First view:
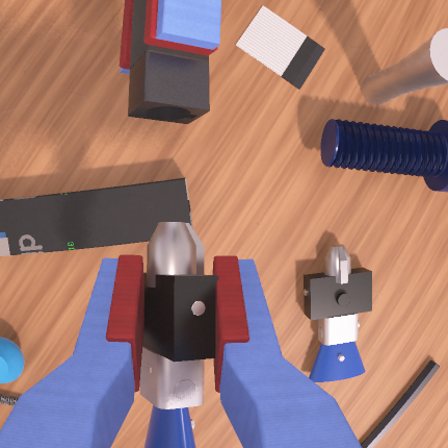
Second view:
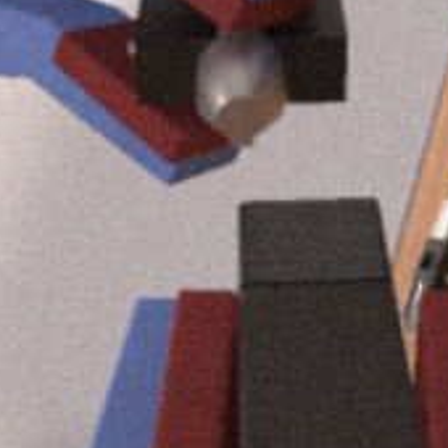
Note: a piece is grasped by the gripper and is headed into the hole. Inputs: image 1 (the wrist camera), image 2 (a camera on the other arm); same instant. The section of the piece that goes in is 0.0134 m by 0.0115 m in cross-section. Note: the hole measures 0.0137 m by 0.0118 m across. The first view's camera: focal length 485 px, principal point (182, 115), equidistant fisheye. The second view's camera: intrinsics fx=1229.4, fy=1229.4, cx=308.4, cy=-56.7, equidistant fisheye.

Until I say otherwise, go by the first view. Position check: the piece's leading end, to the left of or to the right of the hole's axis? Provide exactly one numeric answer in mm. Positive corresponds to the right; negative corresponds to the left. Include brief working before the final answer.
Tip at (172, 222), hole at (167, 113)
Gap along the axis ≈ 28.7 mm
Pushed straight in, it lands at (173, 105)
Its miss has a component of 5.3 px to the right
Scale that way ≈ 3.95 px/mm
Offset = 5.3 / 3.95 = 1.3 mm
=> 1.3

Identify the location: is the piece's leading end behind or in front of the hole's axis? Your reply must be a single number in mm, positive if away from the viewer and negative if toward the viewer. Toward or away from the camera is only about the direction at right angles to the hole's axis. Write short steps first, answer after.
The first view: tip at (172, 222), hole at (167, 113)
The second view: tip at (241, 118), hole at (308, 270)
Let g be the gap along the axis, d the offset away from the first view's camera, and s the offset to the right in the first view
s ≈ 1.3 mm
In the first view it looks 25.4 mm out along the axis: 0.95 g + 0.3 d = 25.4
In the second view it looks -6.5 mm across the axis (right is positive): 0.9 d - 0.44 s = -6.5
Solving: g = 28.8 mm, d = -6.6 mm
=> -6.6

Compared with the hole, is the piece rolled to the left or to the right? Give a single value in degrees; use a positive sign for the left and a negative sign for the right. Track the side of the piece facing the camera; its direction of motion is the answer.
1

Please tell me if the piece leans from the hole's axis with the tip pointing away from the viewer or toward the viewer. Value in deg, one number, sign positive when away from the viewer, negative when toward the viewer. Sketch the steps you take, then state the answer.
If it were straight, the piece would be seen about 86° from end-on
It's seen about 86° from end-on
Its back end leans 86 - 86 = 0°
=> 0
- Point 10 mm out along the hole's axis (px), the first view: (167, 151)
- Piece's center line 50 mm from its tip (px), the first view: (170, 429)
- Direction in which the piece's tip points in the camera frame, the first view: [0.01, -0.96, 0.29]
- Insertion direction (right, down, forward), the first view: [0.01, -0.96, 0.29]
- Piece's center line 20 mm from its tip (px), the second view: (240, 43)
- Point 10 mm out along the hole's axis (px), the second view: (303, 214)
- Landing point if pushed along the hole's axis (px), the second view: (244, 262)

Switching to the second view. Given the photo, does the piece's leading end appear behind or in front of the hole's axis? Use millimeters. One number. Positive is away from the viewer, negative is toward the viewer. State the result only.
-1.4
